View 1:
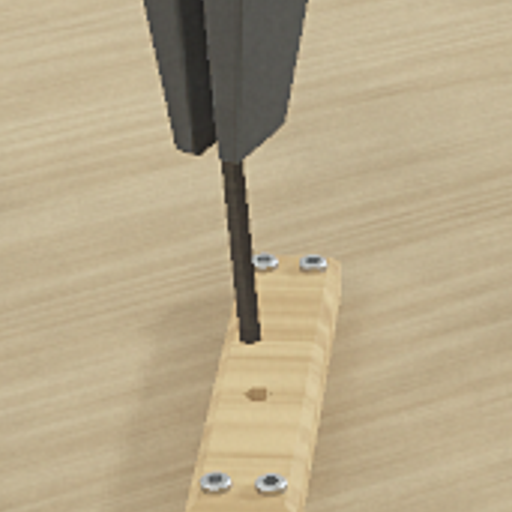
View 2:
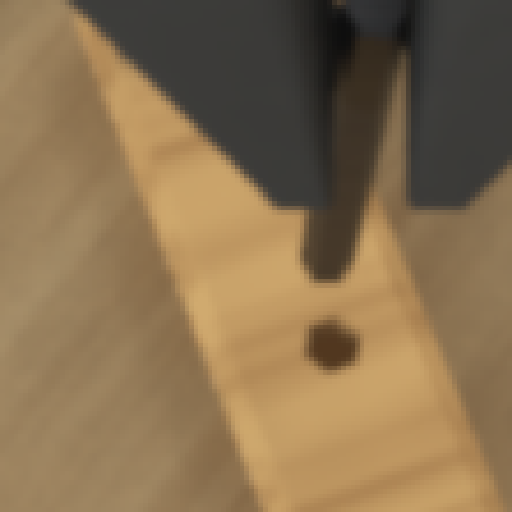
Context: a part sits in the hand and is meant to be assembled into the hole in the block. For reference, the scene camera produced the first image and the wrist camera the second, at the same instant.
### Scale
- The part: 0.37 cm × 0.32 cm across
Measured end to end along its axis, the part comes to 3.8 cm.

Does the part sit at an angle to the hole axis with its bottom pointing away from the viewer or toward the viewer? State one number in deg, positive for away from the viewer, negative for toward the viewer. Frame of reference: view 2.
-1

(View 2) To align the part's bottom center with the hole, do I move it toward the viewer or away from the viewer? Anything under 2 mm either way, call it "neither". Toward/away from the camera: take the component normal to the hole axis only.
toward

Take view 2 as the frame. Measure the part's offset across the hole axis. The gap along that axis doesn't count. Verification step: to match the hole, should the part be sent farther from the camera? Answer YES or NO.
NO

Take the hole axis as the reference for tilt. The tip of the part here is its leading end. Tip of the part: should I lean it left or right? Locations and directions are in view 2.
Right.

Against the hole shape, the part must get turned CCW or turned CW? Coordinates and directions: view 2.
CCW

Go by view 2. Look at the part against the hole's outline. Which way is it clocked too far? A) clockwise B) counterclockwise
A
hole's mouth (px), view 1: [258, 394]
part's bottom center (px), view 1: [250, 339]
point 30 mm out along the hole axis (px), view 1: [251, 215]
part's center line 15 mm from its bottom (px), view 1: [241, 249]
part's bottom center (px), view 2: [326, 261]
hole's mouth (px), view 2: [332, 344]
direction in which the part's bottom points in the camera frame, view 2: [-0.09, 0.19, 0.98]
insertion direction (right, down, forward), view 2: [-0.04, 0.17, 0.98]
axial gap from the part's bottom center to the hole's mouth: 10.9 mm
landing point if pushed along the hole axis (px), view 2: [325, 307]
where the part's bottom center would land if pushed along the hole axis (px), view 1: [253, 403]
